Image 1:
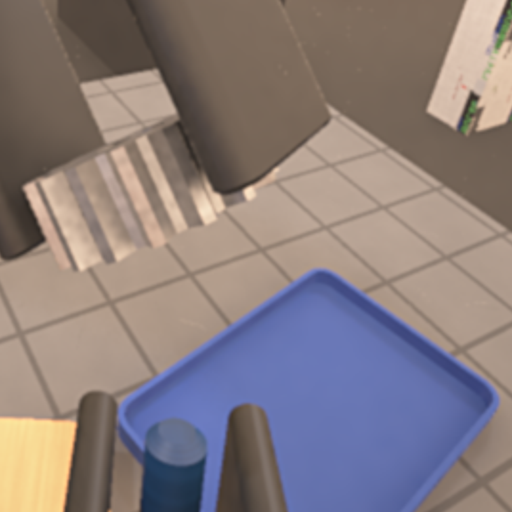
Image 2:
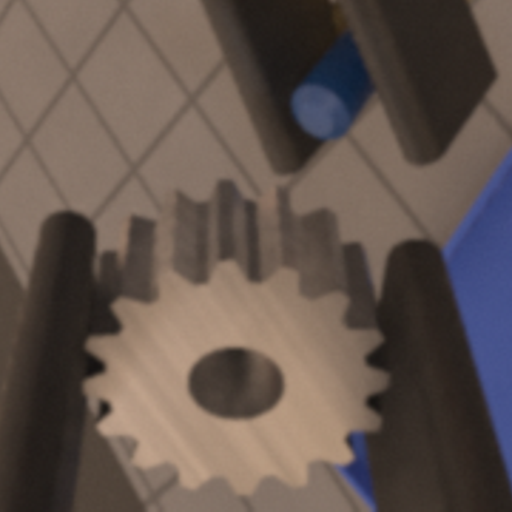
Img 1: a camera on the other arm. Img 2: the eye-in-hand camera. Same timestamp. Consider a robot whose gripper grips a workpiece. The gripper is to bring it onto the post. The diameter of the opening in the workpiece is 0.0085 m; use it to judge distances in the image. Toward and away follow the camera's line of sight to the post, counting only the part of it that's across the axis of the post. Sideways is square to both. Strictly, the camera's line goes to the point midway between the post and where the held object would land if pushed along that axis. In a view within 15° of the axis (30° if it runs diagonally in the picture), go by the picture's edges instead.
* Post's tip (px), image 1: [177, 430]
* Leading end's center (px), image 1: [167, 215]
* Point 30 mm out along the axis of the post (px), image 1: [199, 194]
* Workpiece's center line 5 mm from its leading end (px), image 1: [149, 175]
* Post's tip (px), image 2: [315, 119]
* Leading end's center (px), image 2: [233, 294]
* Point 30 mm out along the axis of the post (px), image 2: [180, 301]
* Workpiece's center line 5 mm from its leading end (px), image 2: [234, 337]
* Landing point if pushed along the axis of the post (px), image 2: [344, 133]
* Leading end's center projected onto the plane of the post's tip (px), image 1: [150, 416]
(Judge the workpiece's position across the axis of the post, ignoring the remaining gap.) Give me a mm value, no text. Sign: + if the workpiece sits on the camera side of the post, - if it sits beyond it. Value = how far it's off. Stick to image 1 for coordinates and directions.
-1.8
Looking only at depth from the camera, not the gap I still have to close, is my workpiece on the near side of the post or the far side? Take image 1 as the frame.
It's on the far side.
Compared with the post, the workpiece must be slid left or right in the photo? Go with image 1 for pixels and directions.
Right
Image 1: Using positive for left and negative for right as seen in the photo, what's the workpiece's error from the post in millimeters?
+3.3 mm
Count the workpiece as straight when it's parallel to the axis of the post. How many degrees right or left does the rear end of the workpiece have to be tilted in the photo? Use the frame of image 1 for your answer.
29° right.
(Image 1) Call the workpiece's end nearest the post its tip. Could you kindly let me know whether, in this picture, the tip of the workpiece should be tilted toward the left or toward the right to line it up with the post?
The tip should be tilted toward the left.
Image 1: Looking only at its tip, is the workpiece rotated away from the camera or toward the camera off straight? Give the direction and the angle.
Toward the camera, 10°
